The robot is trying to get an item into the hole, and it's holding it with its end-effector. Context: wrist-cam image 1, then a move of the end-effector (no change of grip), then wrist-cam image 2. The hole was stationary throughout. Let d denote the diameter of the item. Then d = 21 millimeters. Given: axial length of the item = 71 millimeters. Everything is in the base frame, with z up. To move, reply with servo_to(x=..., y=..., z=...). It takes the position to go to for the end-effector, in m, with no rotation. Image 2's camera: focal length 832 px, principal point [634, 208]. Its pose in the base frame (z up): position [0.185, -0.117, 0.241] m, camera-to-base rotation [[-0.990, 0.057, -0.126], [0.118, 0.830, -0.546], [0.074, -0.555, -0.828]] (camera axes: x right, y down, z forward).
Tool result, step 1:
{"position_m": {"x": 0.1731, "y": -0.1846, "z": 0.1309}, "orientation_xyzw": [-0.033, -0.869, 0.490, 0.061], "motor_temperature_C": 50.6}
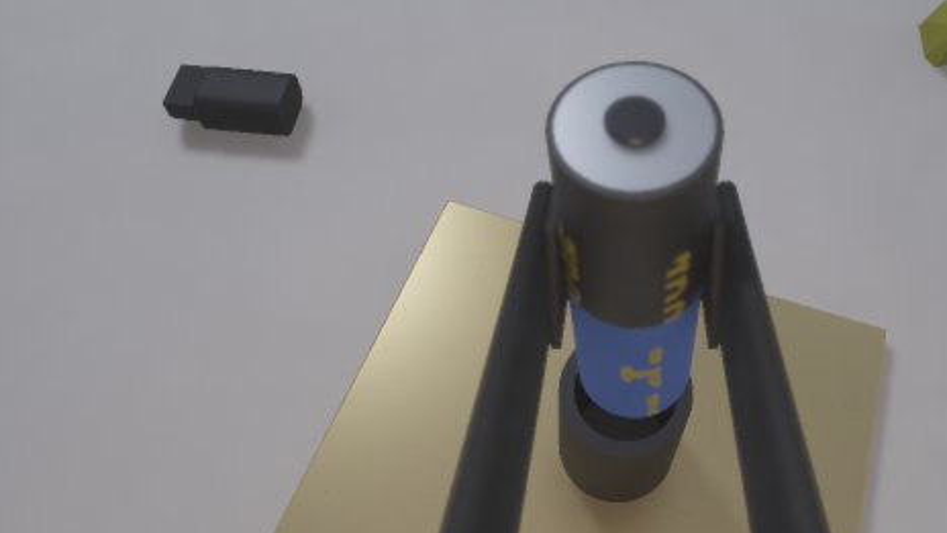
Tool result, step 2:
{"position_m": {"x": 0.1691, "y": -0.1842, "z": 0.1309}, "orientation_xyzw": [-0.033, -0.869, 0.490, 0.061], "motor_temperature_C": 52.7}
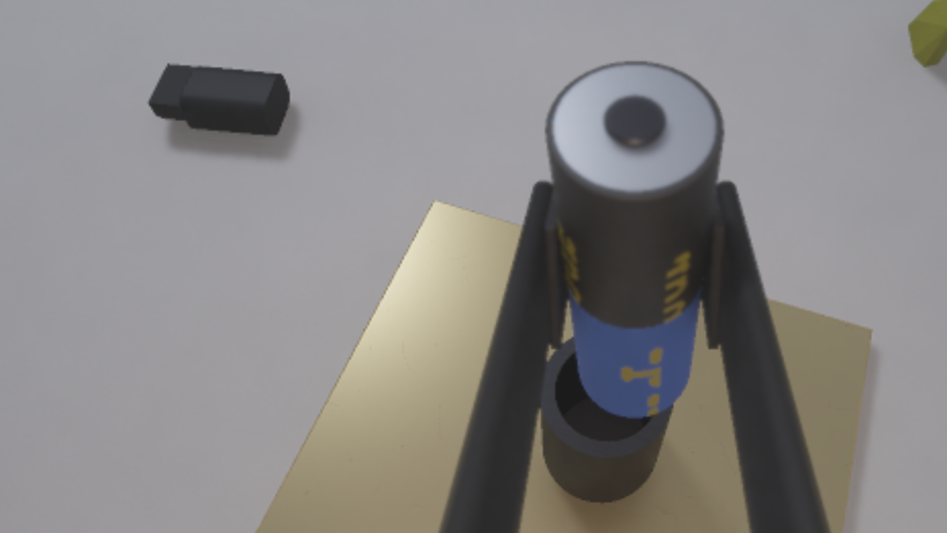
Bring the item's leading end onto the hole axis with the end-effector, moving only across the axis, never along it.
servo_to(x=0.1727, y=-0.1885, z=0.1309)
